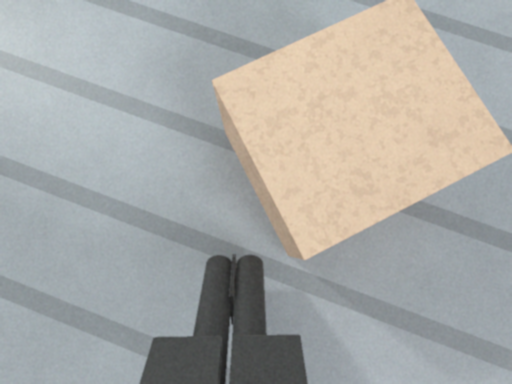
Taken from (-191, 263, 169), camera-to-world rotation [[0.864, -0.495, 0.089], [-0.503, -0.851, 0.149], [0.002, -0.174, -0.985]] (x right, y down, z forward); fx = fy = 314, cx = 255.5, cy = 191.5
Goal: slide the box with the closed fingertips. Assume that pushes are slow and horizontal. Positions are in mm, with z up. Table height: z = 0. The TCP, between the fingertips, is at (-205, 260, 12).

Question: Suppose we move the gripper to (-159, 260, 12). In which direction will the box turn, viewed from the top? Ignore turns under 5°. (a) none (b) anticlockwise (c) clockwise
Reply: b

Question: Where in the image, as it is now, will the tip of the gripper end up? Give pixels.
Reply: (313, 220)

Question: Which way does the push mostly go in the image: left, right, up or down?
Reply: right

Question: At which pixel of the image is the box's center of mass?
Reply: (340, 140)

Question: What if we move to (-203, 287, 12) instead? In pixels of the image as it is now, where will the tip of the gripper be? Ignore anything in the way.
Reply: (212, 218)

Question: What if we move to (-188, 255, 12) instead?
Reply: (269, 259)
